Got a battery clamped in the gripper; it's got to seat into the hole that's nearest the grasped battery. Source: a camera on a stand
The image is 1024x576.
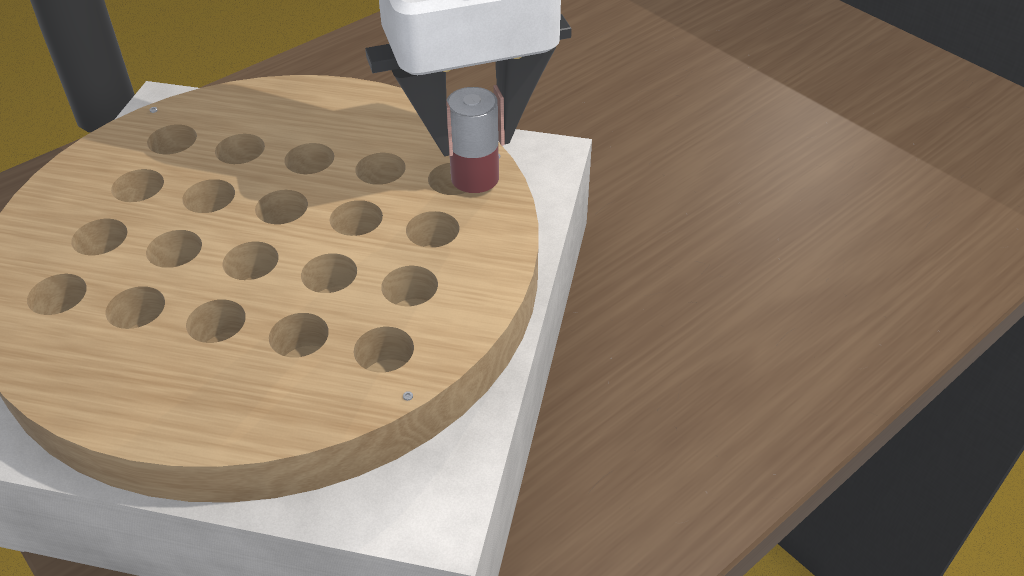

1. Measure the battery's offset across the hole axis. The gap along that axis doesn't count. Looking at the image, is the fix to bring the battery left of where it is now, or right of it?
The fix is to bring it left.

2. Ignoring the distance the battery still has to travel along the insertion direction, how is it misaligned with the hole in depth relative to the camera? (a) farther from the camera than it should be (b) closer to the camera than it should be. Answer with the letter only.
b

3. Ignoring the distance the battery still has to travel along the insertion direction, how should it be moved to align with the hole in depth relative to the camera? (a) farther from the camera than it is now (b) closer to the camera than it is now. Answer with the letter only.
a

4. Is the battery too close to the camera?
Yes.
